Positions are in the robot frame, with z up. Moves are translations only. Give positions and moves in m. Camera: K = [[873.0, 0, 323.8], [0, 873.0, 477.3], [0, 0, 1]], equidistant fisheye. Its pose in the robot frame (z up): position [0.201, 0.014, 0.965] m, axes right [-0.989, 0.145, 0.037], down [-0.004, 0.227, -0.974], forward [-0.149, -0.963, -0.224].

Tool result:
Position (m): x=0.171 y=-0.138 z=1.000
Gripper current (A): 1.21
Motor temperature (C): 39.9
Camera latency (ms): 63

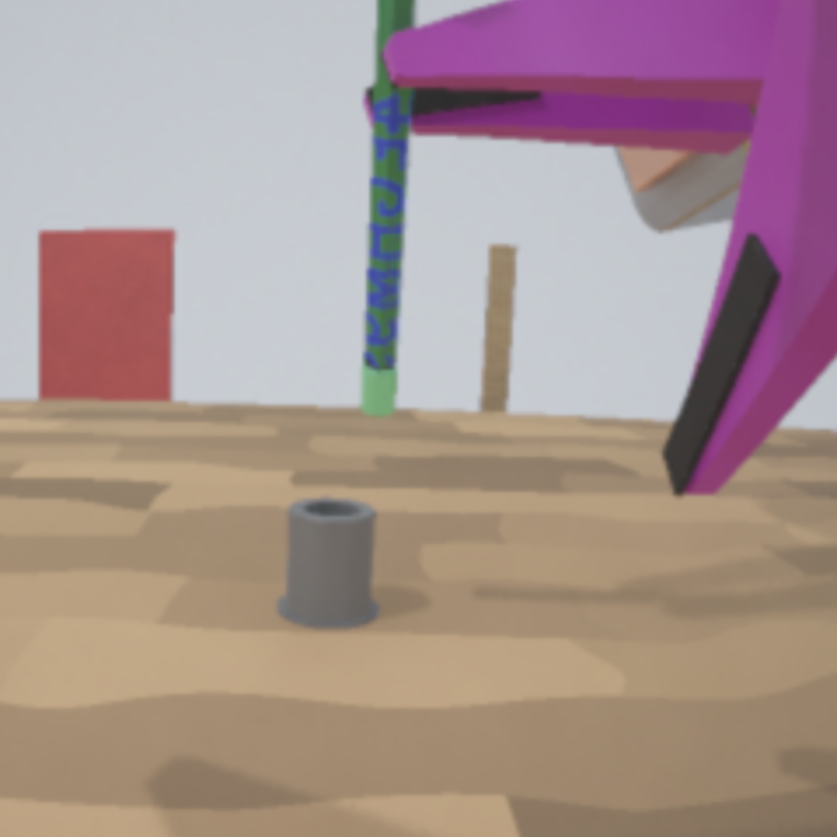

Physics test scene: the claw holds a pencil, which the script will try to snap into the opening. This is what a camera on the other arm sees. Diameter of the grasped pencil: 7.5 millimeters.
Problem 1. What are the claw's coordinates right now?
x=0.171 y=-0.138 z=1.000
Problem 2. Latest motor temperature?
39.9 C
